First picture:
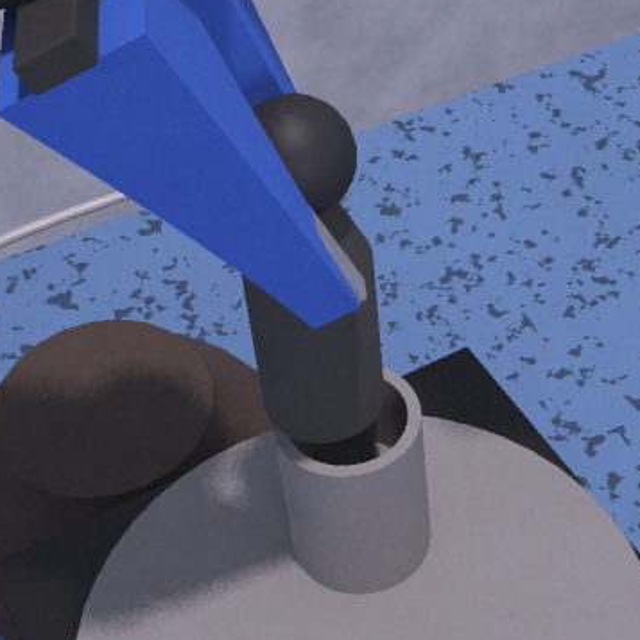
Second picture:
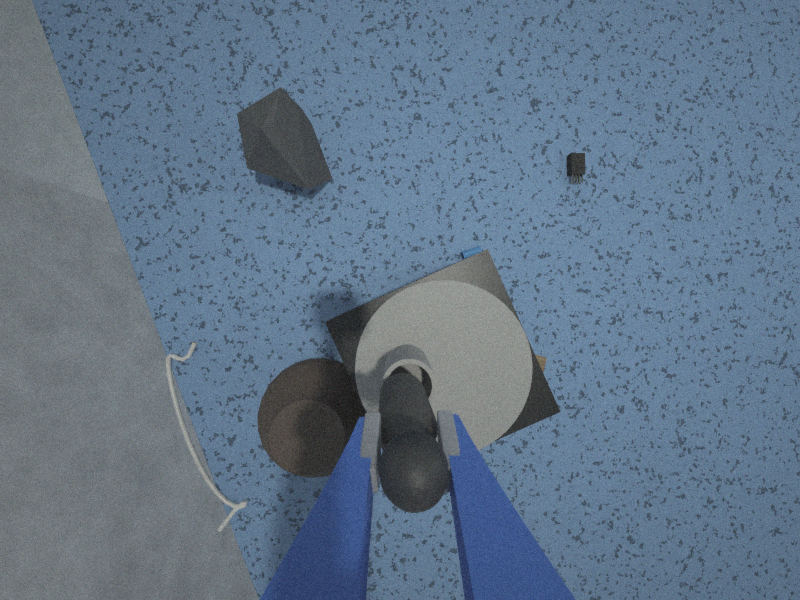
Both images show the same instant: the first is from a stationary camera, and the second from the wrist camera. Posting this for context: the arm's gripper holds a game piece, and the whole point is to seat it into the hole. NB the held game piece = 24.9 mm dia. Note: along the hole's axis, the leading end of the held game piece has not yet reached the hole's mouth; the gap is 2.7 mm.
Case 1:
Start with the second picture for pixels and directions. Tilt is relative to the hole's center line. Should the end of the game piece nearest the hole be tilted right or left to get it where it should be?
right
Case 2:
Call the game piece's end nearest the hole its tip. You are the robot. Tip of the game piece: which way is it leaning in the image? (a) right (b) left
b
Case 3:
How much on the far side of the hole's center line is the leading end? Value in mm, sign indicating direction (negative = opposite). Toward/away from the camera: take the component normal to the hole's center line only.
3.8
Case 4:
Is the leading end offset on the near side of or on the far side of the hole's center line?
Far side
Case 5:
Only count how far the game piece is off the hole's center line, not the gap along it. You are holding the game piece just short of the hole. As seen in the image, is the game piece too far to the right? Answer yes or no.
No
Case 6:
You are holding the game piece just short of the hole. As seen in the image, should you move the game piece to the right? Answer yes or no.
Yes
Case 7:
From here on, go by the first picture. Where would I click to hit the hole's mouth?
[346, 417]
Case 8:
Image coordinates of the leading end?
[324, 396]
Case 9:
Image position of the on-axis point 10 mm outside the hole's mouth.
[342, 384]
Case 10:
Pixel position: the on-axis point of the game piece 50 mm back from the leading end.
[301, 223]
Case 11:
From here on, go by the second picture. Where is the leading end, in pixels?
[402, 395]
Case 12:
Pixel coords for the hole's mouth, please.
[409, 386]
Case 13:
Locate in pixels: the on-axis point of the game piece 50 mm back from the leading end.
[409, 442]
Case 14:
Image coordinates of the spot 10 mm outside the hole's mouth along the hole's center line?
[410, 392]
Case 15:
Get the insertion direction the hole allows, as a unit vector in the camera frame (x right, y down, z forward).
[0.01, 0.00, 1.00]
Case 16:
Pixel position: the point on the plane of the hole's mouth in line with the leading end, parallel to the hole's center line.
[402, 393]
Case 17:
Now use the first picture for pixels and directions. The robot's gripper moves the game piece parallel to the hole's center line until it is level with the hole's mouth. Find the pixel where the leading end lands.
[325, 404]
